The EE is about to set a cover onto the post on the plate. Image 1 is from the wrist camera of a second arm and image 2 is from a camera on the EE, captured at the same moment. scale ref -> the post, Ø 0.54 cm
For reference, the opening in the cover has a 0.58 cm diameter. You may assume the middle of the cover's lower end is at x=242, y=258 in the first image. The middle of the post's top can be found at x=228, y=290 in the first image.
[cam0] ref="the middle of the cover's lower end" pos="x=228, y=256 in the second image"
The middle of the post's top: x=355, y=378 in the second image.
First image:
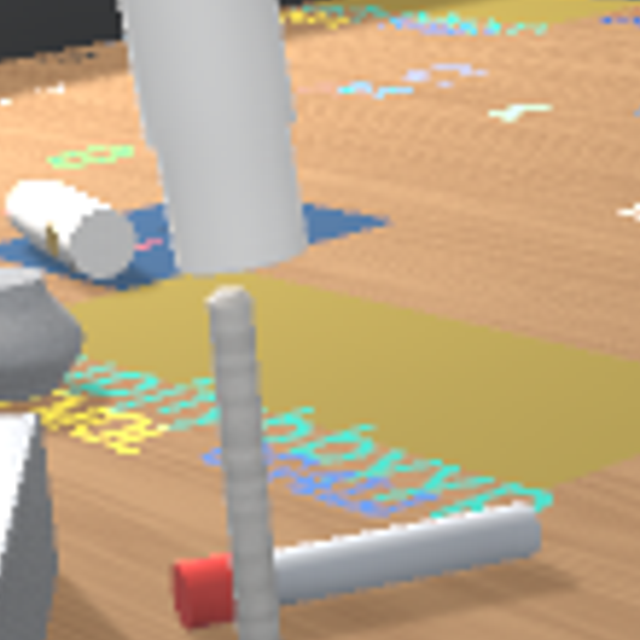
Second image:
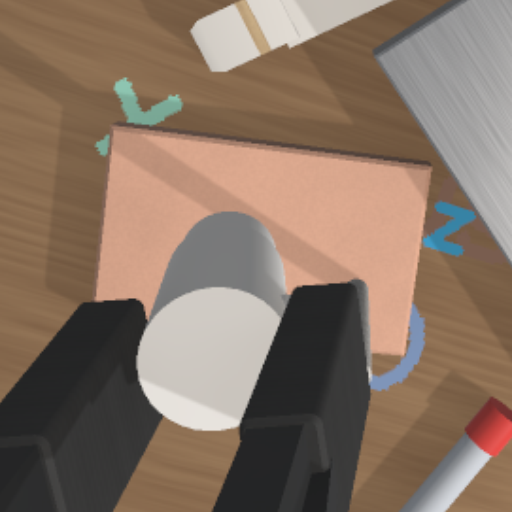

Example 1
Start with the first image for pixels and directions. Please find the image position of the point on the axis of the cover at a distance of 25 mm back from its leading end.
x=201, y=23

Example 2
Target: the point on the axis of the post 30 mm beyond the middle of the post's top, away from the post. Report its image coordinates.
x=206, y=38

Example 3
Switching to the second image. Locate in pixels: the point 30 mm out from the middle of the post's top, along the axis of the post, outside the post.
x=355, y=457

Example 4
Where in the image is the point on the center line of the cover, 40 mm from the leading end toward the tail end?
x=218, y=338

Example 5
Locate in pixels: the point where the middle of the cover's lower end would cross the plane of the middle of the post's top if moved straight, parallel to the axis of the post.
x=237, y=238

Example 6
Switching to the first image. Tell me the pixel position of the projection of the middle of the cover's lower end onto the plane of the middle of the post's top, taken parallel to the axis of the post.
x=251, y=361

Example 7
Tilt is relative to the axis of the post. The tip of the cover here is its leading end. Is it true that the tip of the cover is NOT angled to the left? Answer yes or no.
yes

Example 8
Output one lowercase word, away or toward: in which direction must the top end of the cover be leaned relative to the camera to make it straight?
toward

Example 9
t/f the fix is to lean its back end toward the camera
true

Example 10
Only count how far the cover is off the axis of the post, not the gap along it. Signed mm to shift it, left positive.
1.9 mm

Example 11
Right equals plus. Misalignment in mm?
1.9 mm

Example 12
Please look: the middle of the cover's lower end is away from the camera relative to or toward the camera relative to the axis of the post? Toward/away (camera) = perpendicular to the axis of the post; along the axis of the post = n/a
toward

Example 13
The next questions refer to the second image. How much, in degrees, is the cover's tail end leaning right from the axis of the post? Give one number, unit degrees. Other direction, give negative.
5

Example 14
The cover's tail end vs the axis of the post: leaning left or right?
right
